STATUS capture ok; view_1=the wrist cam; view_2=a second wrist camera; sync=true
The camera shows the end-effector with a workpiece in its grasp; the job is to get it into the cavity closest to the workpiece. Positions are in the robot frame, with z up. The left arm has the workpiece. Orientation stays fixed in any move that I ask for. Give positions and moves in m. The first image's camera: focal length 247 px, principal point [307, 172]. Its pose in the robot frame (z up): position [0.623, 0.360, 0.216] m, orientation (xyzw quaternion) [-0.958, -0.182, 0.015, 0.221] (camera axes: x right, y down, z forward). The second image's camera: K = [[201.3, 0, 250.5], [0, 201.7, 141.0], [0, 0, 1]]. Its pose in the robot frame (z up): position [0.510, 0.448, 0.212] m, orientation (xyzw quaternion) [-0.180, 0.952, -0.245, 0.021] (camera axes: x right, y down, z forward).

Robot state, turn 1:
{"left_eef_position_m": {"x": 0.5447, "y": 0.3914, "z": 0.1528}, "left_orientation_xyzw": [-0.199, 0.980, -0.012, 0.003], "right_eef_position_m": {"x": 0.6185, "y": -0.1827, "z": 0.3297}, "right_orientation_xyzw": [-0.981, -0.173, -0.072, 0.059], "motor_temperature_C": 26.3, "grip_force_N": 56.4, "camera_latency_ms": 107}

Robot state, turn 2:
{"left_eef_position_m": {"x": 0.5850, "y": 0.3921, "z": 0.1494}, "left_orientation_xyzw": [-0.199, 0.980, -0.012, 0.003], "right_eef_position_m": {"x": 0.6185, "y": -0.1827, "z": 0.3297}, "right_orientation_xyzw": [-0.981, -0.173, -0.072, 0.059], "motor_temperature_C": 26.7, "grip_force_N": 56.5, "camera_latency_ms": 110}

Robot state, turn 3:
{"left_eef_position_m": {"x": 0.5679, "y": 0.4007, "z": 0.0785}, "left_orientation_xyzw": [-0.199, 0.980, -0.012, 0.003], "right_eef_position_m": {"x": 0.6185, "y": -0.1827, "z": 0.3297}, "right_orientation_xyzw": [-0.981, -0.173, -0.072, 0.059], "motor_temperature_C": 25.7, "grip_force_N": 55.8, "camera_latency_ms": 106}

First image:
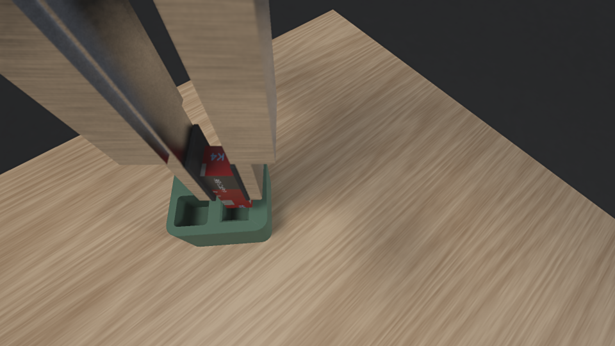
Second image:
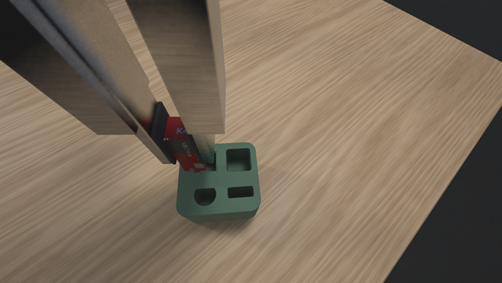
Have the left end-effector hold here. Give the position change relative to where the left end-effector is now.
{"x": 0.0000, "y": 0.0000, "z": 0.0000}
